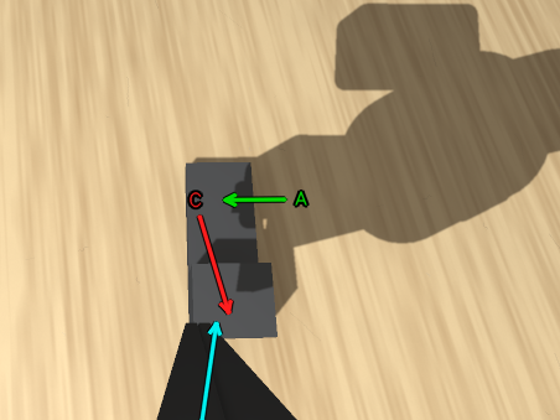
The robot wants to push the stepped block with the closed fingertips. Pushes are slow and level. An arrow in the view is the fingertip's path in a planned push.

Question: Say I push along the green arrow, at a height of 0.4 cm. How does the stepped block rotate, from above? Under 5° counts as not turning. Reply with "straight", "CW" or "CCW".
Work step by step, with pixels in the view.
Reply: The push goes from (284, 199) to (225, 199).
In the view, it goes mostly left.
The center of mass is at (224, 268). Projected to the push's height, it's at (221, 272).
The push's line passes above the center of mass.
Pushing left, above the center of mass, turns it counterclockwise.
Answer: CCW
